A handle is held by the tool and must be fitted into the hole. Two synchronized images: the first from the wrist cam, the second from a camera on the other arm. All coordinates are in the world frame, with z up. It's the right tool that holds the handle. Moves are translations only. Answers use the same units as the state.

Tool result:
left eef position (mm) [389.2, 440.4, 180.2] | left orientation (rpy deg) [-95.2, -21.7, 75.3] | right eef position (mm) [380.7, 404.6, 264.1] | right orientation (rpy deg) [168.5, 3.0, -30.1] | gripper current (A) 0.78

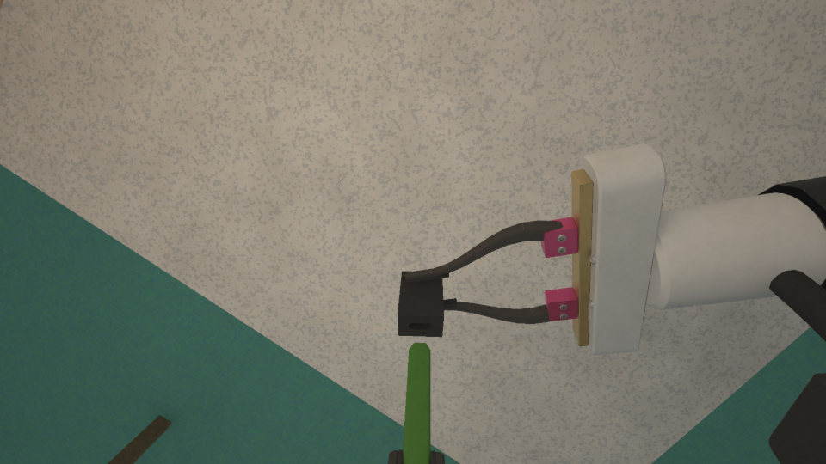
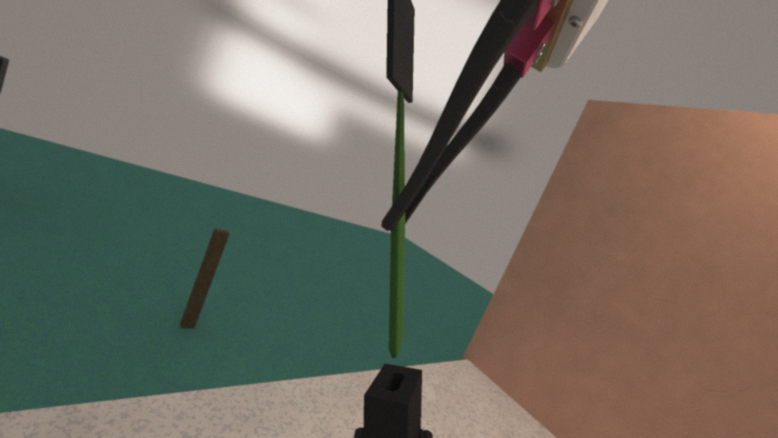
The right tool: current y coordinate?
404.6
